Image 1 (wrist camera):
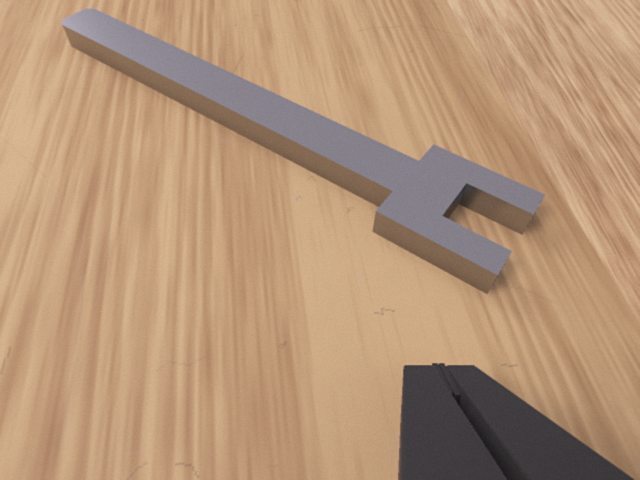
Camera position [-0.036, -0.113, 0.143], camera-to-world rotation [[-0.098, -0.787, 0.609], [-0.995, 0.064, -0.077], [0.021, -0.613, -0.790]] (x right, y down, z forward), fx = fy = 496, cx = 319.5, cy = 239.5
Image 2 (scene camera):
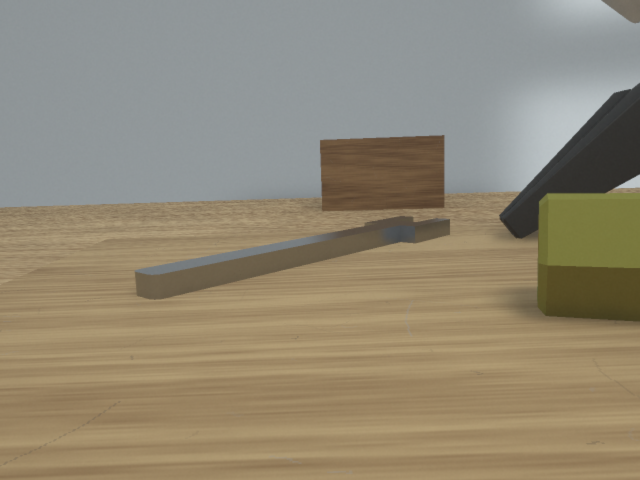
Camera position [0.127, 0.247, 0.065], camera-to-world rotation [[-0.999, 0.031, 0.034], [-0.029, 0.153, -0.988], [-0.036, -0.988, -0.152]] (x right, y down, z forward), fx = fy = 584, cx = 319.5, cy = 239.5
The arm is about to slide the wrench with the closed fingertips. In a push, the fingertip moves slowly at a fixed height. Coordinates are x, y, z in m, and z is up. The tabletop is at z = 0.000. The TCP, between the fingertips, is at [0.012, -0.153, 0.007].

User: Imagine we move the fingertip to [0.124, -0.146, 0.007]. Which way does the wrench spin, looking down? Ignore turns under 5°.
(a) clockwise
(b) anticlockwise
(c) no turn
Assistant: b
